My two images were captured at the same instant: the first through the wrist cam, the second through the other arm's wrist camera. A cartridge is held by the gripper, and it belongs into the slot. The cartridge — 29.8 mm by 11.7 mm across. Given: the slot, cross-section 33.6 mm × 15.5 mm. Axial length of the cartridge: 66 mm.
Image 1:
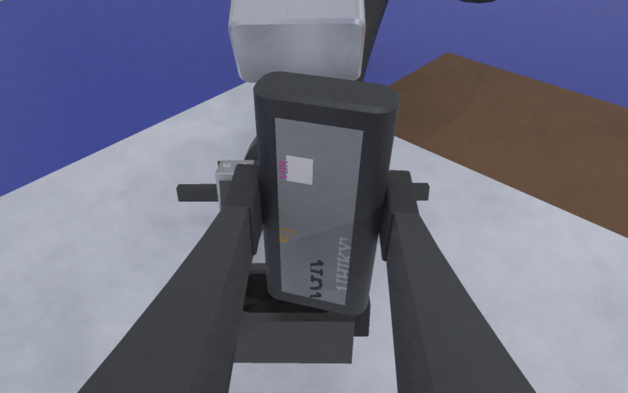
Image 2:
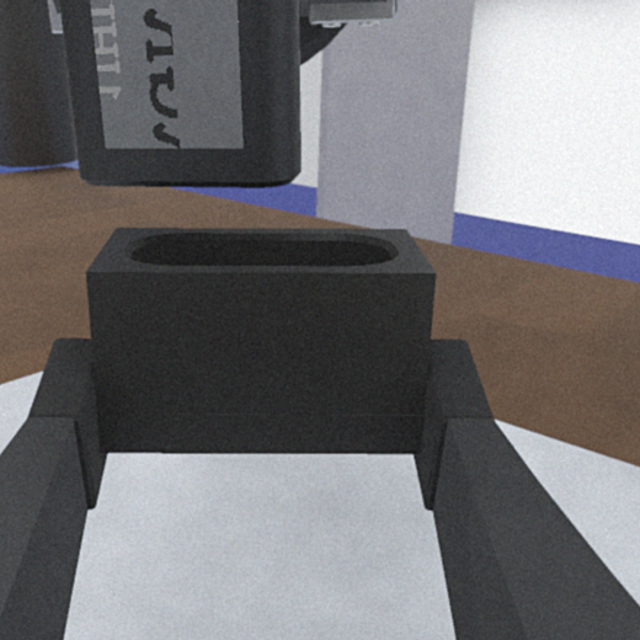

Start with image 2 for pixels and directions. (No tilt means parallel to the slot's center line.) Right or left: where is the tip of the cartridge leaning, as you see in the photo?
right
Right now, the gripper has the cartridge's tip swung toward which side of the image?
Right
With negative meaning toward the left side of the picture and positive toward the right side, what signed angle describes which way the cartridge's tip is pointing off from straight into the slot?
+2°
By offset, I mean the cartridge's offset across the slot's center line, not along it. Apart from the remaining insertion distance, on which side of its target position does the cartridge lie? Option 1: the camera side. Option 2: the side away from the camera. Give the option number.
2
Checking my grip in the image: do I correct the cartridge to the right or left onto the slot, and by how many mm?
Right, 9.2 mm
